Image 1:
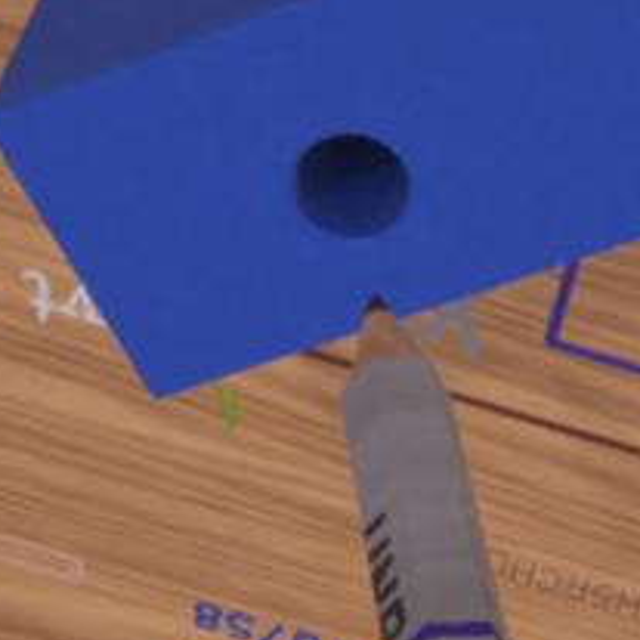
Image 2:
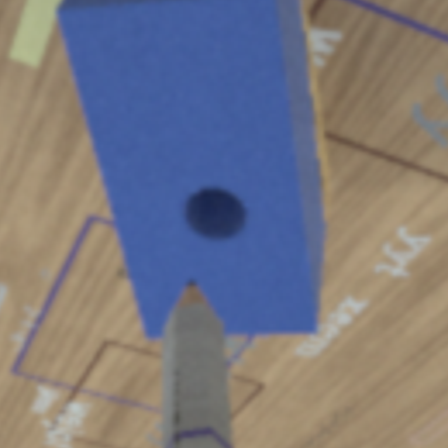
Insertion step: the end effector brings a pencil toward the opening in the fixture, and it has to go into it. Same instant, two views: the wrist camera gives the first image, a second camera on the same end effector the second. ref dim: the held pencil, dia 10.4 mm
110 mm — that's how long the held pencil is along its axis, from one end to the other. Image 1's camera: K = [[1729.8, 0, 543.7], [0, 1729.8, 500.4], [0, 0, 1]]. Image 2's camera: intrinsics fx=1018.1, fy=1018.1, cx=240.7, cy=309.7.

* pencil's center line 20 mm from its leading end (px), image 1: [404, 440]
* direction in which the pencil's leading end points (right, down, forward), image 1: [-0.20, -0.71, 0.68]
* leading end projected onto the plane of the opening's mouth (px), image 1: [383, 175]
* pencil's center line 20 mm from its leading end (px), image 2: [194, 348]
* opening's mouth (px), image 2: [215, 216]
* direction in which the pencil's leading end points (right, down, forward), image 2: [-0.06, -0.56, 0.83]
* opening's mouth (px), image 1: [351, 190]

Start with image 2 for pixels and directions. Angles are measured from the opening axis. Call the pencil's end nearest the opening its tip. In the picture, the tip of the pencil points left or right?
left

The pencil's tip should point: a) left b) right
b
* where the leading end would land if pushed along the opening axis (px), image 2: [209, 200]
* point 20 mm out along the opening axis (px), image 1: [341, 287]
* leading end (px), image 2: [191, 282]
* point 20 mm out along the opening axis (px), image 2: [201, 280]

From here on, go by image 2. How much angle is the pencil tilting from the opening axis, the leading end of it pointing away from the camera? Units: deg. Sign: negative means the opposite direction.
+9

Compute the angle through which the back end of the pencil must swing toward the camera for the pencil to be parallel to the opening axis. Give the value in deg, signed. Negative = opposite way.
-9
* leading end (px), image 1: [374, 299]

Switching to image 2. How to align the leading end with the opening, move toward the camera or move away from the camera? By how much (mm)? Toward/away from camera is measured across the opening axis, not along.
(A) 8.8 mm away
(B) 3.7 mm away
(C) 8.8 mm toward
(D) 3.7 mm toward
B
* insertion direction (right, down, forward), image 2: [0.11, -0.66, 0.74]

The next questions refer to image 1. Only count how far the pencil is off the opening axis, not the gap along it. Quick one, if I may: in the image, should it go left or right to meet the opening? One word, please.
left

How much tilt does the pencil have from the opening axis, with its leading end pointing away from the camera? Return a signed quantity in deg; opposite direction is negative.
-6

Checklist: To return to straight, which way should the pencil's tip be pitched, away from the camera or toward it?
The tip should be pitched 6° away from the camera.
